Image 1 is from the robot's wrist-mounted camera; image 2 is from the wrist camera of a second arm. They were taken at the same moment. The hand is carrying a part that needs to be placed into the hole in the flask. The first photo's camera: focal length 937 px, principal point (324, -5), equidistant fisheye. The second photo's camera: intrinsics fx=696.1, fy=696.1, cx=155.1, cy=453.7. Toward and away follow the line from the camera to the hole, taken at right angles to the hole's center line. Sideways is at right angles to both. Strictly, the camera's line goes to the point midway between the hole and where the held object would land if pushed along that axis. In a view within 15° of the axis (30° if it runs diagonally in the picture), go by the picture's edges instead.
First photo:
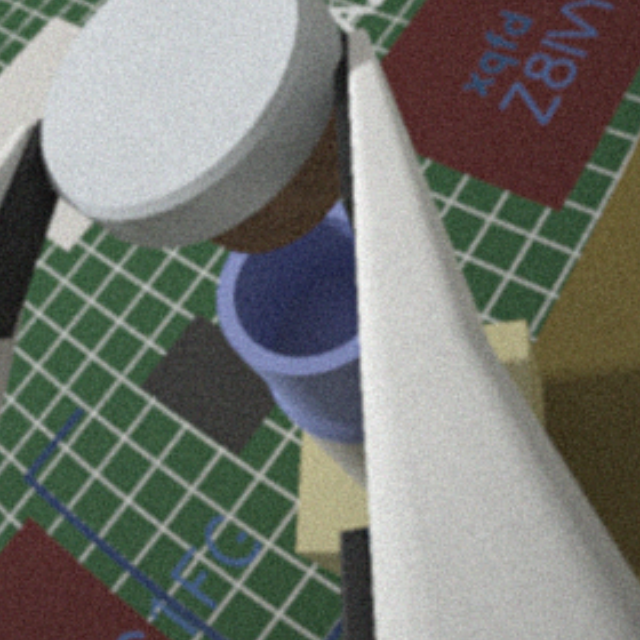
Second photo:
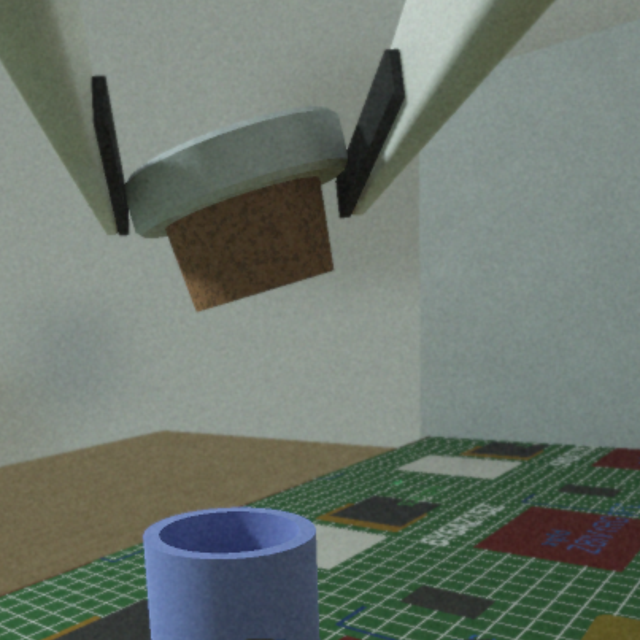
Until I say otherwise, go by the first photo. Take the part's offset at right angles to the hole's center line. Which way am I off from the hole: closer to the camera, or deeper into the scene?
Closer to the camera.
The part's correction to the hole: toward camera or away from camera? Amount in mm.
Away from camera, 10 mm.
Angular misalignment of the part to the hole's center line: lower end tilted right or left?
Right
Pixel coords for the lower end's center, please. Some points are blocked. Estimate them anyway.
(271, 167)
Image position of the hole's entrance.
(308, 284)
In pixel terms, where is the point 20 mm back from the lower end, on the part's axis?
(181, 84)
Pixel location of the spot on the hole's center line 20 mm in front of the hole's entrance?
(270, 228)
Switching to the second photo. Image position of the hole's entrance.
(228, 530)
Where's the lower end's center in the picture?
(263, 291)
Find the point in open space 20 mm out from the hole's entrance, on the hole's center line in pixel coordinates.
(222, 430)
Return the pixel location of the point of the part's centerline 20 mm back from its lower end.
(233, 175)
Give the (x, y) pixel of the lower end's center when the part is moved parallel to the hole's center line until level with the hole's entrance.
(274, 539)
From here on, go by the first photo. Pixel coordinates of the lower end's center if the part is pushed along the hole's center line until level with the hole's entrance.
(359, 311)
